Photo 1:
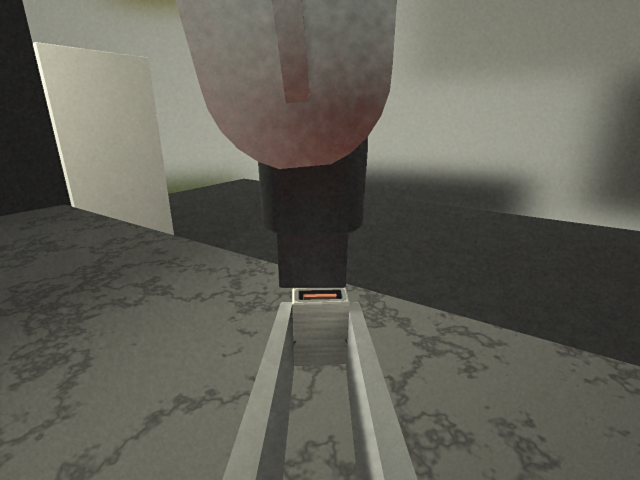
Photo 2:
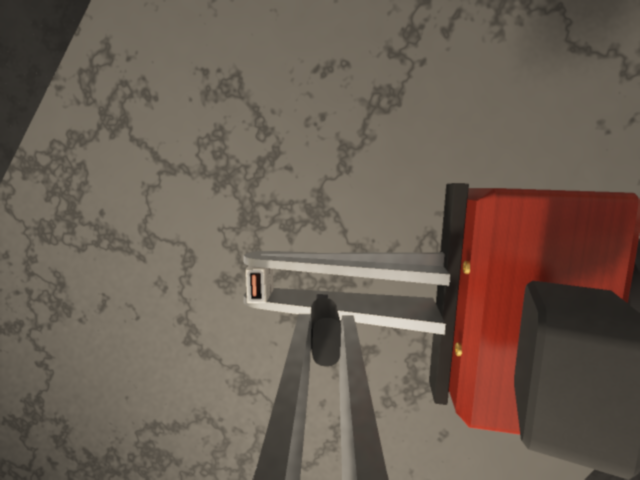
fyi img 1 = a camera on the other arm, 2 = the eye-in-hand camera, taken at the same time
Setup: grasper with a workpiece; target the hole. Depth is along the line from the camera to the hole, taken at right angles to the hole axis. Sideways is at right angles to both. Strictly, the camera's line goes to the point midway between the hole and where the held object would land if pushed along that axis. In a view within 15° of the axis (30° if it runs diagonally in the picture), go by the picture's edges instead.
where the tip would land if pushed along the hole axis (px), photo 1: [312, 373]

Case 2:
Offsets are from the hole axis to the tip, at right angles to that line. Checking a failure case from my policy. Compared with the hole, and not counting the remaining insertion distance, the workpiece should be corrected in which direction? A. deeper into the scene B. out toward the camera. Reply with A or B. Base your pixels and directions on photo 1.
A
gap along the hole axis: 22.4 mm
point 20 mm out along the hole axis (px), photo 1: [320, 230]
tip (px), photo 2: [321, 308]
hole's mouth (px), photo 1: [320, 294]

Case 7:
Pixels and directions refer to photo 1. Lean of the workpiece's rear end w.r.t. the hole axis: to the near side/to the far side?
near side
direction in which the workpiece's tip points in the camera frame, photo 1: [-0.01, 0.88, 0.47]
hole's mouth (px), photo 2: [255, 286]
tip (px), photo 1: [312, 281]
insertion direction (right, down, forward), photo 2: [0.03, -0.14, 0.99]
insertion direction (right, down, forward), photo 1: [-0.01, 0.92, 0.40]
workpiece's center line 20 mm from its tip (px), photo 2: [324, 328]
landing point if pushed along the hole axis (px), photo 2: [322, 292]
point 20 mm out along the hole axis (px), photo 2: [245, 299]

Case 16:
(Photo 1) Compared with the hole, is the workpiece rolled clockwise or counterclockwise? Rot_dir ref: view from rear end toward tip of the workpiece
clockwise

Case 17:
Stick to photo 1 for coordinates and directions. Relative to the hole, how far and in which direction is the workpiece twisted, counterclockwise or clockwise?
It's twisted 2.9° clockwise.
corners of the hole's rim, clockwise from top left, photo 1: [298, 290], [340, 289], [342, 299], [298, 300]
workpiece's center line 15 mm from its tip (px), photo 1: [312, 206]

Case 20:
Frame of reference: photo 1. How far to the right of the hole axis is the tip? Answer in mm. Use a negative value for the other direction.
-1.8

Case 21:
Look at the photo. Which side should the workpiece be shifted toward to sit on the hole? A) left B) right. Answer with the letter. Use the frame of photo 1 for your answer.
B

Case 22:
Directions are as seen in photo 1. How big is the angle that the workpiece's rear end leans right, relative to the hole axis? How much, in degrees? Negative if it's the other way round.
0.1

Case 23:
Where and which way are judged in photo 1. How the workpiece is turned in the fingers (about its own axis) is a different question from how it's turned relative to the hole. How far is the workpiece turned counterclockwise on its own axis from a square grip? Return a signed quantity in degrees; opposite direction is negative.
0.0
